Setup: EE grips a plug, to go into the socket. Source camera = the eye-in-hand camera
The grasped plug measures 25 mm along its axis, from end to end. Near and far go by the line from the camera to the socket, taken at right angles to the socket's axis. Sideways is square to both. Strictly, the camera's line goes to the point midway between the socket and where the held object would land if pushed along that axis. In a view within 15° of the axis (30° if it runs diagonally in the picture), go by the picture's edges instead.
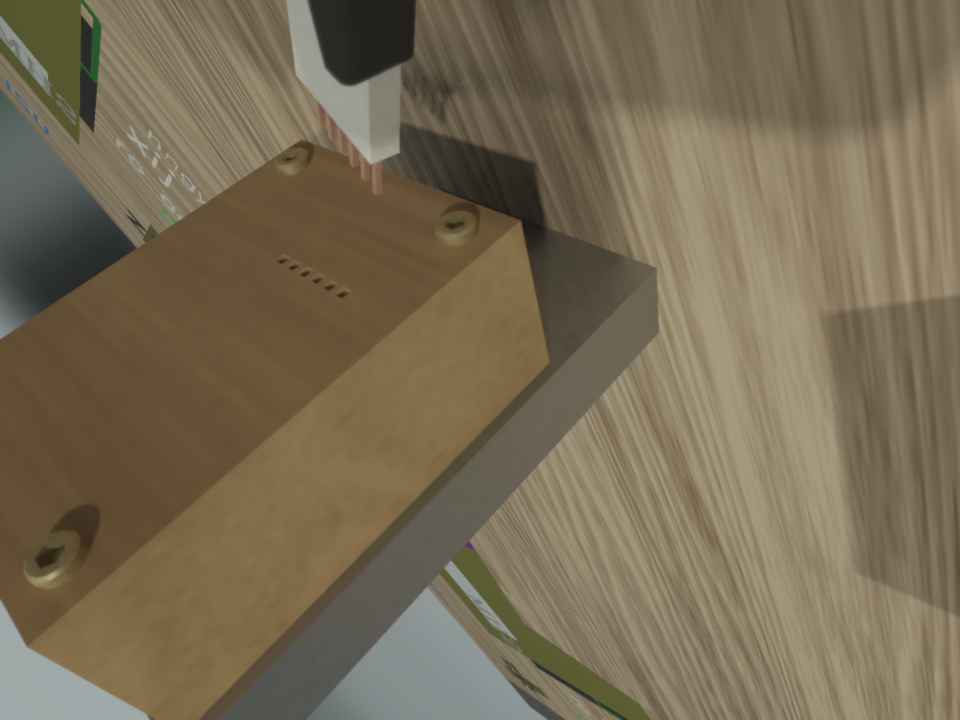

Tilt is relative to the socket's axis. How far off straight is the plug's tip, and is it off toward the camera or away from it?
17.9°, away from the camera
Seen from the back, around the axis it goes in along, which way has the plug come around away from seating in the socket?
Clockwise
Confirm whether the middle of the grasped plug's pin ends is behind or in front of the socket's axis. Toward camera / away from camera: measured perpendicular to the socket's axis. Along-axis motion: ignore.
Behind
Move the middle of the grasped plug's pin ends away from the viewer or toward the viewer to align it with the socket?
Toward
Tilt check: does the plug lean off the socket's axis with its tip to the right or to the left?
Left
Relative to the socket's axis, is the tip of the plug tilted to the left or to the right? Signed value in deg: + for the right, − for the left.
-12.2
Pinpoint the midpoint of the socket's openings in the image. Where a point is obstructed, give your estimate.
(311, 275)
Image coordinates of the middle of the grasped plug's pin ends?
(349, 157)
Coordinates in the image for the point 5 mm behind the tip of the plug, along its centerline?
(346, 123)
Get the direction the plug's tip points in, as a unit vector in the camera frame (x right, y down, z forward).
[-0.11, 0.52, 0.85]
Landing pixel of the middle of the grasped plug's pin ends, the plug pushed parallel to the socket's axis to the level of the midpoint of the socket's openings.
(376, 227)
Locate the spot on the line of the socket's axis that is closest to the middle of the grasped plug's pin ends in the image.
(276, 206)
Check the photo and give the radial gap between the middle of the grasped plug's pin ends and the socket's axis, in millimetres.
10.7
